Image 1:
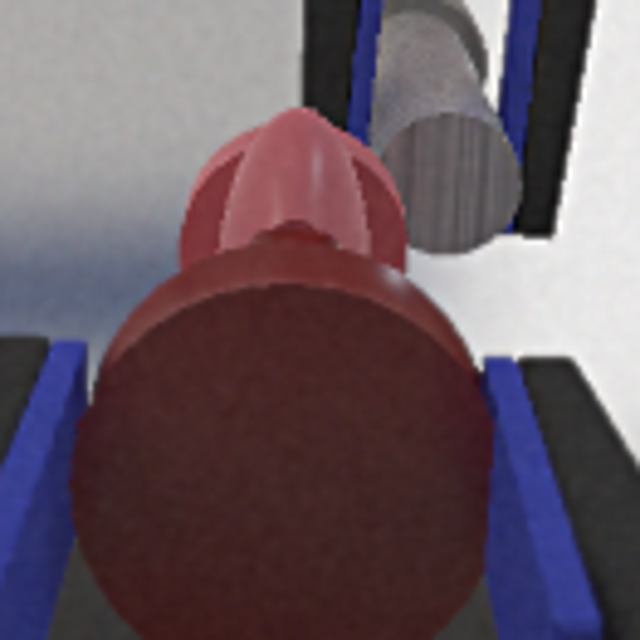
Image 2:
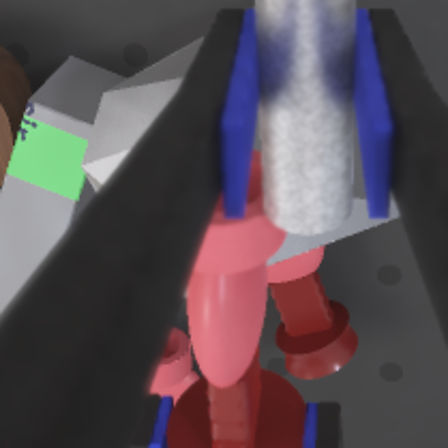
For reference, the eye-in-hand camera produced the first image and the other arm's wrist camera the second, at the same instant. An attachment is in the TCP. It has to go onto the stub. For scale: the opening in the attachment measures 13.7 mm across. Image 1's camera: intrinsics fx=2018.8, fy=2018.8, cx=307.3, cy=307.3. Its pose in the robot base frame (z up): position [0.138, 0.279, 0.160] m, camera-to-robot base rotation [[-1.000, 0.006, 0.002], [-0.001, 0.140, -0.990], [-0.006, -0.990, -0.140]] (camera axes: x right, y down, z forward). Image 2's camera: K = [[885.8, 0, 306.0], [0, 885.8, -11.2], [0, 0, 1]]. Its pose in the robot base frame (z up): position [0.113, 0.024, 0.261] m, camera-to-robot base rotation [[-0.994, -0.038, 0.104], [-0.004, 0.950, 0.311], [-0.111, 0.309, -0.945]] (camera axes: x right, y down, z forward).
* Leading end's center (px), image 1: [294, 227]
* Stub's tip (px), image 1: [447, 185]
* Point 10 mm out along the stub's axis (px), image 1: [455, 211]
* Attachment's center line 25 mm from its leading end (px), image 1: [292, 304]
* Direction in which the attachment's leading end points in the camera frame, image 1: [0.00, -0.28, 0.96]
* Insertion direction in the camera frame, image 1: [0.00, -0.28, 0.96]
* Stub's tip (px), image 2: [308, 203]
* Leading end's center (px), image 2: [221, 182]
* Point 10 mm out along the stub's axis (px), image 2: [308, 254]
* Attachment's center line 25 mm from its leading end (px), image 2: [229, 301]
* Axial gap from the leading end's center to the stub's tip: 0 mm
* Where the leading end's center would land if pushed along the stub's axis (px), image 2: [221, 182]
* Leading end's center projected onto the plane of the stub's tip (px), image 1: [294, 227]

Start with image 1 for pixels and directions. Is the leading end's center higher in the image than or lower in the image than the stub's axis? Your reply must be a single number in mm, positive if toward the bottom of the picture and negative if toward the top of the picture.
4

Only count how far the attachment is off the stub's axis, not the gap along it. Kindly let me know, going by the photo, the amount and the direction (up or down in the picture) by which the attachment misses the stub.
Down, 4 mm

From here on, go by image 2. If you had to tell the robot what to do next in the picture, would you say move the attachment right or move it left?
I'd say move it right.

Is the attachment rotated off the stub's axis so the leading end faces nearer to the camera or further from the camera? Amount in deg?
0°

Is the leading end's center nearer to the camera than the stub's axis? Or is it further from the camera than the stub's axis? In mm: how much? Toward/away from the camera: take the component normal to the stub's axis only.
6 mm further

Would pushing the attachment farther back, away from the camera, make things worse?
Yes
